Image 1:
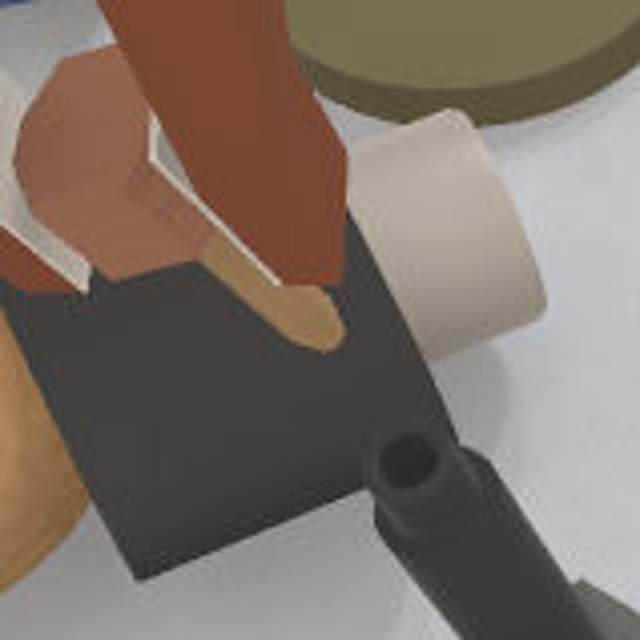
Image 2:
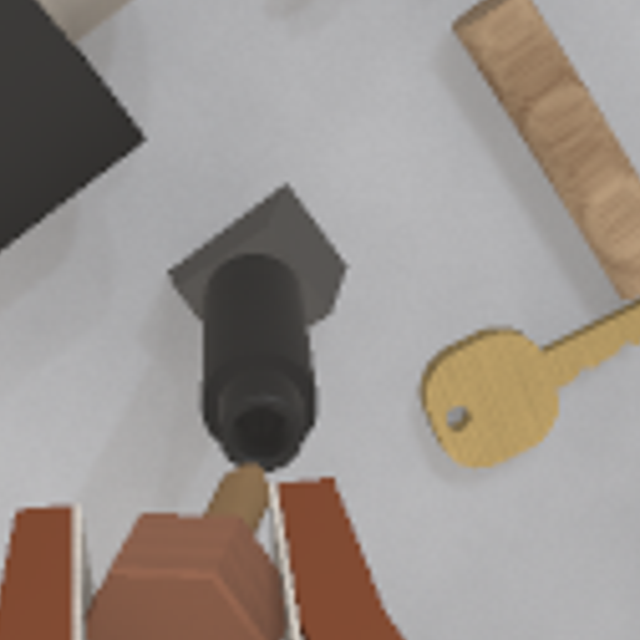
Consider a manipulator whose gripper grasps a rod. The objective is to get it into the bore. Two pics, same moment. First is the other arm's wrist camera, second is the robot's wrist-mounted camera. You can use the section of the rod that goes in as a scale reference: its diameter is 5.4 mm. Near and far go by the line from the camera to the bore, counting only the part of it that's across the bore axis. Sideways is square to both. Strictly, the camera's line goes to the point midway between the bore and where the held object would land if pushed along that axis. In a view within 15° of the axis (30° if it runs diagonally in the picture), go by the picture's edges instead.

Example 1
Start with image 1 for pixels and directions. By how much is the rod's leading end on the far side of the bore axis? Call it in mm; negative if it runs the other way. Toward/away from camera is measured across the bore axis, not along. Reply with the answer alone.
3
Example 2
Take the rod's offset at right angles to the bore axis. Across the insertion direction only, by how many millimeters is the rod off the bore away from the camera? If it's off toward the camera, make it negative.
+3 mm
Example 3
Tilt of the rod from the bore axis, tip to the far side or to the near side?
near side
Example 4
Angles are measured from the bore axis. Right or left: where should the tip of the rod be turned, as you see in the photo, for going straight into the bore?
left
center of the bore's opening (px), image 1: x=406, y=459
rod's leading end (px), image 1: x=330, y=336
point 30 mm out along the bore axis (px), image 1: x=274, y=277
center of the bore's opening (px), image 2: x=261, y=436
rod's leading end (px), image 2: x=251, y=477
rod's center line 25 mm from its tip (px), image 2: x=191, y=606
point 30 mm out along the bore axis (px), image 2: x=268, y=569
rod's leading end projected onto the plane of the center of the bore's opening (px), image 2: x=248, y=411
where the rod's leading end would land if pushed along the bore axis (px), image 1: x=398, y=432
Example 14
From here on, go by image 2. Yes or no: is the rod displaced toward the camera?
Yes
